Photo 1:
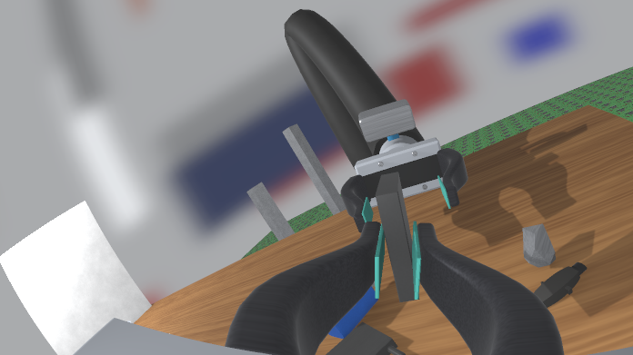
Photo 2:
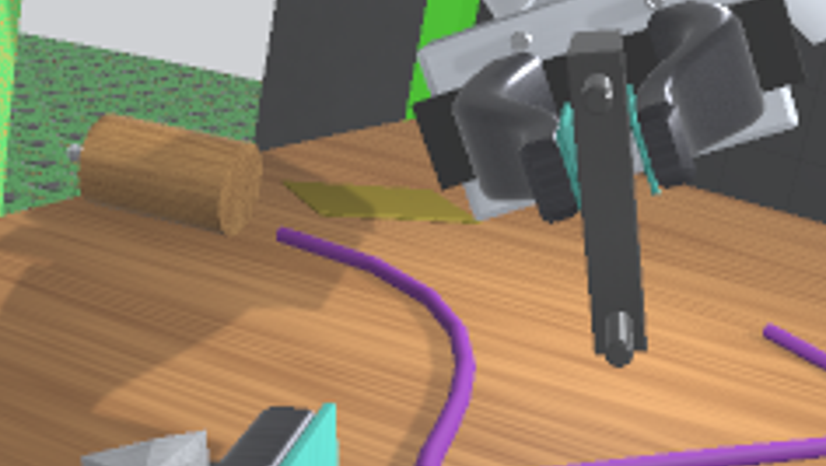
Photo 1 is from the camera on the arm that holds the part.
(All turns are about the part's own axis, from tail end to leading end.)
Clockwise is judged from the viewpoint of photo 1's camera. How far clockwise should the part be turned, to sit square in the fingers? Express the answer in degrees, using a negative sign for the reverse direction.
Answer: +12.6
